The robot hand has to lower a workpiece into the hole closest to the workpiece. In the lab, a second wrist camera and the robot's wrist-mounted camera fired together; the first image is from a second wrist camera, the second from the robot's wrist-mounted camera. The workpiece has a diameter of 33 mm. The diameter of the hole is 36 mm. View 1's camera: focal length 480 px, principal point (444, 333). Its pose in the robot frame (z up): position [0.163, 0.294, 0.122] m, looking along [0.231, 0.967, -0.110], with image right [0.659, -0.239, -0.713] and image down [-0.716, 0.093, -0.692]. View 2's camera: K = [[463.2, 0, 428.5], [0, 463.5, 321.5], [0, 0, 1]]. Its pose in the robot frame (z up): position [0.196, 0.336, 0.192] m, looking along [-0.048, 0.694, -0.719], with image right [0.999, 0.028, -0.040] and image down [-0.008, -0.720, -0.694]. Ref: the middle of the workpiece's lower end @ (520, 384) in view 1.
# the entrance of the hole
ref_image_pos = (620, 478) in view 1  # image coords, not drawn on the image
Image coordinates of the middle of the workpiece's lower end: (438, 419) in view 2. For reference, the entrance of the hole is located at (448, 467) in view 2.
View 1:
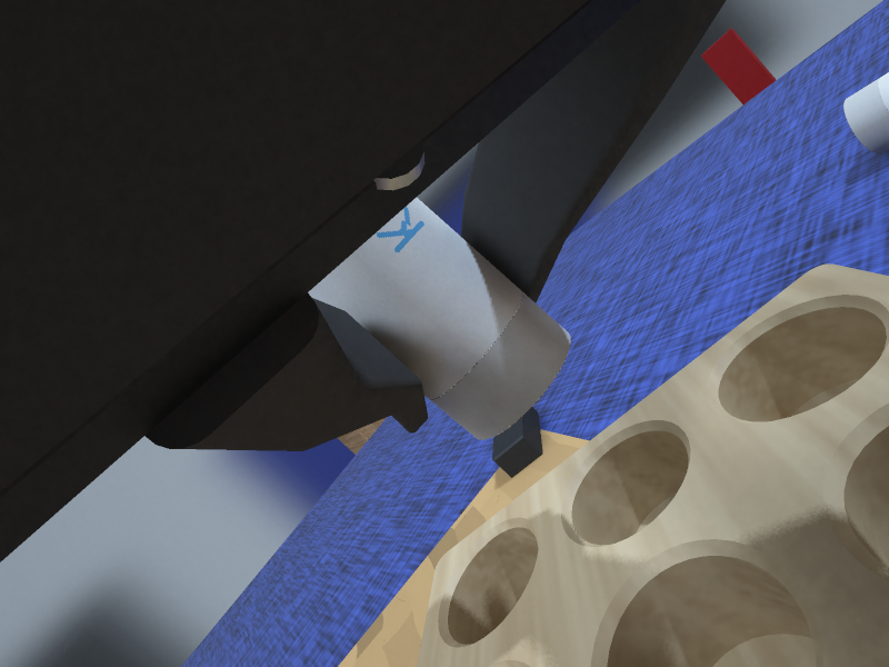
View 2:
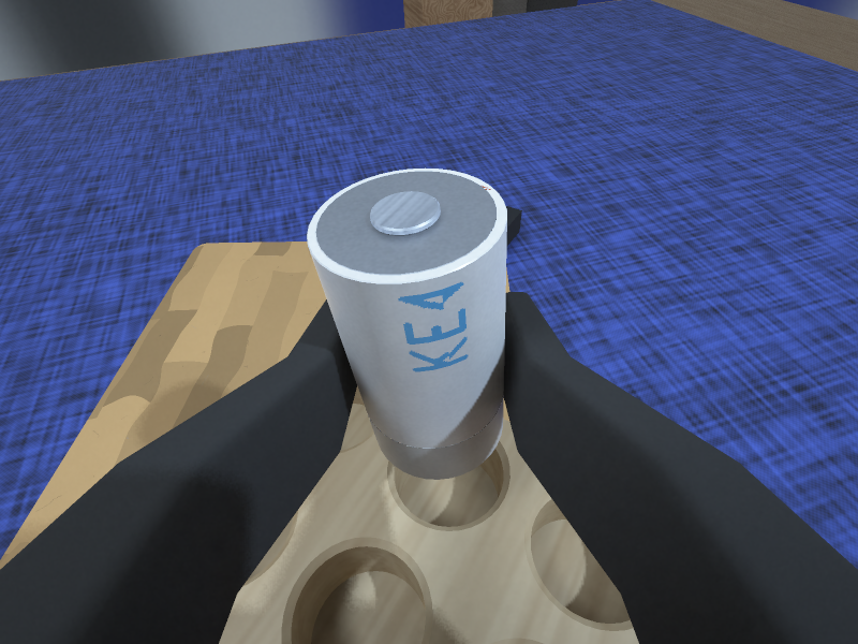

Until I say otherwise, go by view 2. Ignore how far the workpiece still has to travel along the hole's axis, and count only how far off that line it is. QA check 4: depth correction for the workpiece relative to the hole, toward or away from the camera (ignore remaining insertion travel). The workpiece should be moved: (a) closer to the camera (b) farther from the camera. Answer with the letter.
b
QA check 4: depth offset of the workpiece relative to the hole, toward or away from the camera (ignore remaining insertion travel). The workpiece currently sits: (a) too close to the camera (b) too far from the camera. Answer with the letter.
a
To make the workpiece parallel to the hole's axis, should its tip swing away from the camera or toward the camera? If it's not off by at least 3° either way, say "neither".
neither
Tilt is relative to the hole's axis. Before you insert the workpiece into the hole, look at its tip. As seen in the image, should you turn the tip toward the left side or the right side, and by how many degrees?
The left side, 4 degrees
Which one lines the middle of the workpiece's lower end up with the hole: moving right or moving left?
right
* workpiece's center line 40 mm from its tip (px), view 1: (391, 273)
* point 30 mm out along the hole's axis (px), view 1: (540, 400)
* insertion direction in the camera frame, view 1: [0.71, 0.69, 0.11]
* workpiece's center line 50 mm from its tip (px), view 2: (414, 268)
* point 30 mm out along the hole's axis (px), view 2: (447, 417)
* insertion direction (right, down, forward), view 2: [0.04, 0.69, 0.72]
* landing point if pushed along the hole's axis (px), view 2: (441, 485)
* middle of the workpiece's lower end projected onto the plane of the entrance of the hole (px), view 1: (629, 490)
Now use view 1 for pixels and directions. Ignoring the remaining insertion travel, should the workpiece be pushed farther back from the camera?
Yes.
